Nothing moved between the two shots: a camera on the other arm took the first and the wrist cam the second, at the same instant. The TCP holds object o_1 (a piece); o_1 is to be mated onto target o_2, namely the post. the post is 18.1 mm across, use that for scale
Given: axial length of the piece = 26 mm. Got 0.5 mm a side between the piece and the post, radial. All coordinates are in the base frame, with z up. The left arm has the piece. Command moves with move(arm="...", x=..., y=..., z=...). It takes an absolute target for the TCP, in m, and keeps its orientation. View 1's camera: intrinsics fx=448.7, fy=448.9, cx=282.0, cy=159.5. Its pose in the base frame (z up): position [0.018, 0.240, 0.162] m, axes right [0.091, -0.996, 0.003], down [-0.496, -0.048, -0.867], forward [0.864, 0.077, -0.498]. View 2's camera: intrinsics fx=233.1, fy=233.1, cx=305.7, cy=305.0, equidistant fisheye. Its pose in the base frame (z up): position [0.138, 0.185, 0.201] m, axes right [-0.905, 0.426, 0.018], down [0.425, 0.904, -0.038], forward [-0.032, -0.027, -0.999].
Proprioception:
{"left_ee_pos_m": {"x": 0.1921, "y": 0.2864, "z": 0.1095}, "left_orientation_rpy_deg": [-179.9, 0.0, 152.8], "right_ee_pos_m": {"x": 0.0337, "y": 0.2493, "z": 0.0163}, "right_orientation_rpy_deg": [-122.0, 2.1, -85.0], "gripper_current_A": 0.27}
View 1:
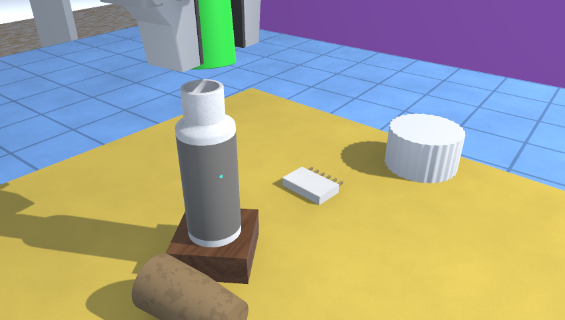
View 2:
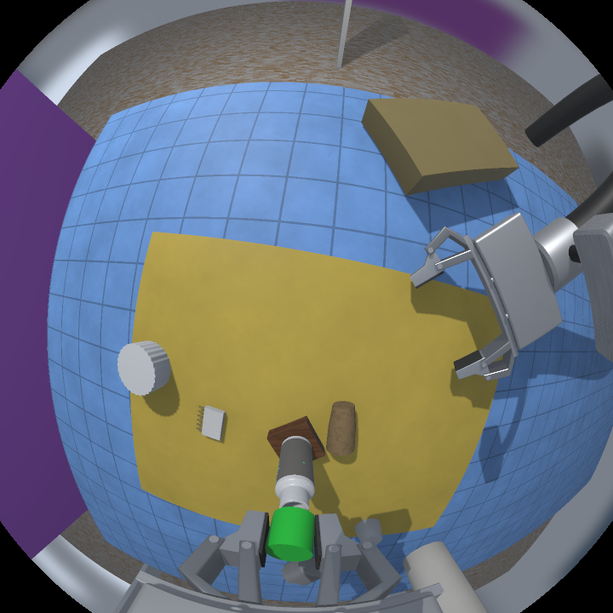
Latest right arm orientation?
[-122.0, 2.1, -85.0]
